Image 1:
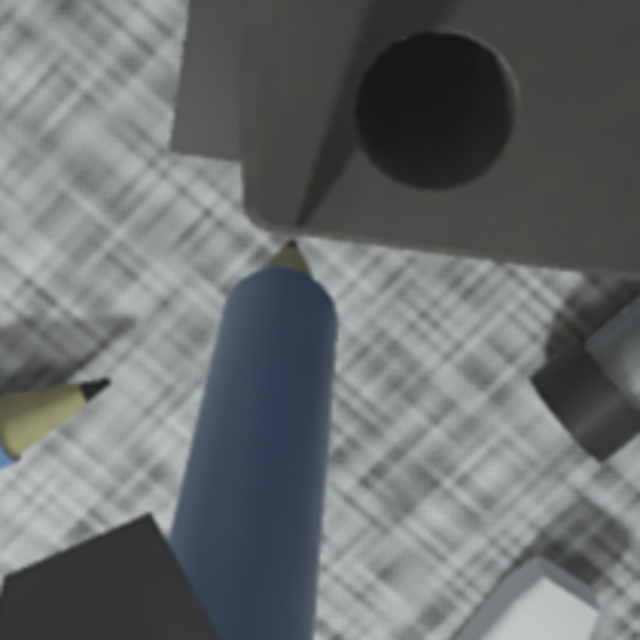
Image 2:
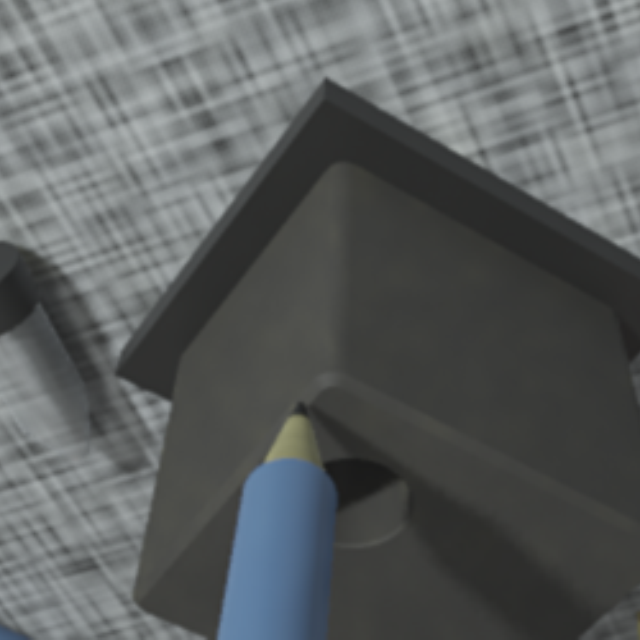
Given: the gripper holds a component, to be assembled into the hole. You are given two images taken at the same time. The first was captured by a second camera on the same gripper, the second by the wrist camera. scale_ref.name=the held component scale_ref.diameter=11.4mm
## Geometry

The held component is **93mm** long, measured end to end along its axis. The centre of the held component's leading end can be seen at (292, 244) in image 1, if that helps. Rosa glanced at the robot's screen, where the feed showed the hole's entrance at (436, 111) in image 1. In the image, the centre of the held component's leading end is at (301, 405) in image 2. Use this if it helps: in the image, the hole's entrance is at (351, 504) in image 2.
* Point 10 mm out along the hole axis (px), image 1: (450, 137)
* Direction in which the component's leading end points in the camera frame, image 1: [0.11, -0.32, 0.94]
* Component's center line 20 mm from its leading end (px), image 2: (288, 507)
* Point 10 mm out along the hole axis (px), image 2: (349, 562)
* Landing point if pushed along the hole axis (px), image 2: (301, 398)
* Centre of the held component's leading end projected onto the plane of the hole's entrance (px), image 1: (291, 239)

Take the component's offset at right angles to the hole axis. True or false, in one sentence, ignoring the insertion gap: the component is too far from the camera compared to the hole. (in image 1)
True, it is too far from the camera.

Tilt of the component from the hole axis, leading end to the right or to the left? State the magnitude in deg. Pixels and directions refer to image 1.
Right, 8°

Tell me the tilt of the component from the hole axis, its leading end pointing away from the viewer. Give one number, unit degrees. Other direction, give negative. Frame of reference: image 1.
-2

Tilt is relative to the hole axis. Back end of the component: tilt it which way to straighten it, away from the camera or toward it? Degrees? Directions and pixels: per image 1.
Toward the camera, 2°

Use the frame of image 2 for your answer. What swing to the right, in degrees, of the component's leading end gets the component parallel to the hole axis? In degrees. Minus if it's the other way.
-1
